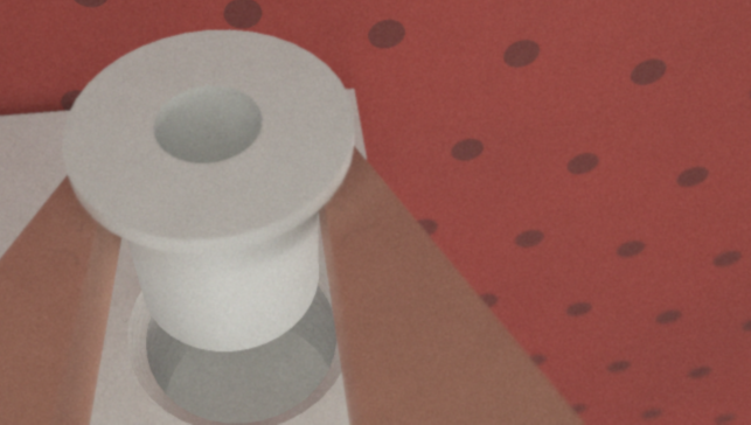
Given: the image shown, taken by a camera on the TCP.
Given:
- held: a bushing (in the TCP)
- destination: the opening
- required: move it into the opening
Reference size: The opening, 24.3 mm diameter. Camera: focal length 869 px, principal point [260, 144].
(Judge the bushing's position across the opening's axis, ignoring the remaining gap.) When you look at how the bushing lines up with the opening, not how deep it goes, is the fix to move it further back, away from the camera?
No
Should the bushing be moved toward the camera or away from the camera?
toward the camera
